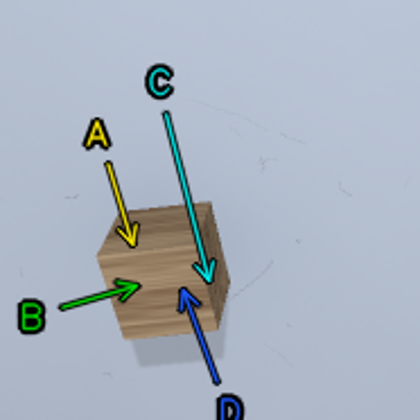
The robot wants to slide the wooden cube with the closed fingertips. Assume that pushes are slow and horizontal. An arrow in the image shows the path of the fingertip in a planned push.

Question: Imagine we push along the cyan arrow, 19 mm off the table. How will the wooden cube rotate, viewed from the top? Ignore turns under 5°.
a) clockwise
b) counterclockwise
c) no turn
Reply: a
